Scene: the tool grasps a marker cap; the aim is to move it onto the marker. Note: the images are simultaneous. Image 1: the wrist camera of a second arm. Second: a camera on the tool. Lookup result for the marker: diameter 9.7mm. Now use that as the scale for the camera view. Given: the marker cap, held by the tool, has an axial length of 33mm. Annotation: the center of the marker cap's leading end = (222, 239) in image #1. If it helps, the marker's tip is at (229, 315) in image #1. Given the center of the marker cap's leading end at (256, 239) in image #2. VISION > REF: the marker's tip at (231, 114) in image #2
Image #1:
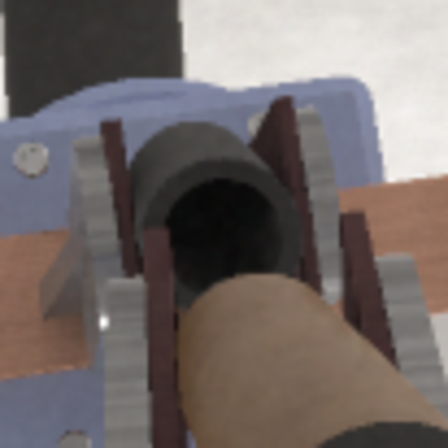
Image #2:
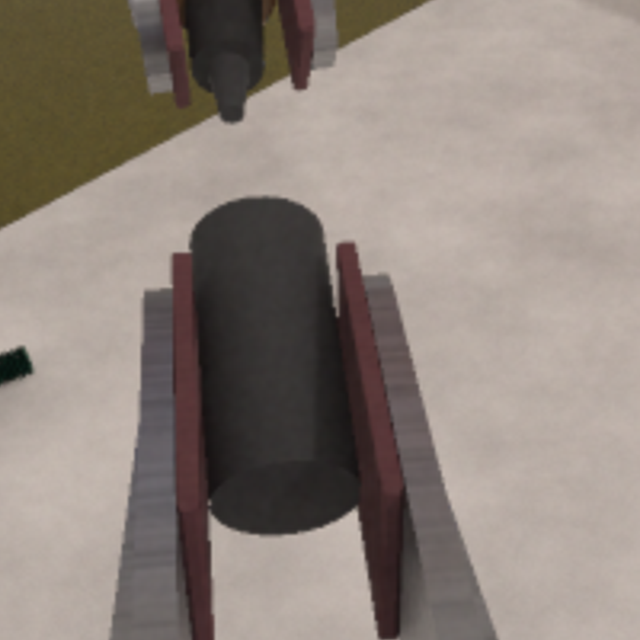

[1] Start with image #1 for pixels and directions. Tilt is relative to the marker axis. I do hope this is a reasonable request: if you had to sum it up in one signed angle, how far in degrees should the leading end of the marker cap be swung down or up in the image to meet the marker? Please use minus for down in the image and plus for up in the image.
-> +2.1°
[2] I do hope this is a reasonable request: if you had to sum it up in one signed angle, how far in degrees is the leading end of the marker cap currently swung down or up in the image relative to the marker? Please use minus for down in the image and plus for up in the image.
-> -2.1°
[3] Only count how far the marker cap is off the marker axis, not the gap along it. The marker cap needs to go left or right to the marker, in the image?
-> Left
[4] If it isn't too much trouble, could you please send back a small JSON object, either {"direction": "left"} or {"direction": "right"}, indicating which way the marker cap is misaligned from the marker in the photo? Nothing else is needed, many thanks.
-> {"direction": "right"}
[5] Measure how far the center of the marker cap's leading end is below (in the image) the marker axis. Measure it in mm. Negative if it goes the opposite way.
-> -4.3
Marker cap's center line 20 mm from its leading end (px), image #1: (204, 207)
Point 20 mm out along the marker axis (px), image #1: (205, 279)
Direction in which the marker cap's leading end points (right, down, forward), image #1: [0.14, 0.20, -0.97]
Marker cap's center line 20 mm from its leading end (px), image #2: (274, 389)
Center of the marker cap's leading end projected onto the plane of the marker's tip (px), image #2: (248, 140)
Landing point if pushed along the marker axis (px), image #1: (243, 263)
